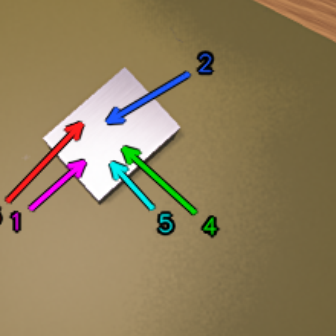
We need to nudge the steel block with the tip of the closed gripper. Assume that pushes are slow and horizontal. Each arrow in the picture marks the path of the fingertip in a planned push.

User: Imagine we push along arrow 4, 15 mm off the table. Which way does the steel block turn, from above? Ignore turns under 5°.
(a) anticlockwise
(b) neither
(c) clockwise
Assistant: b
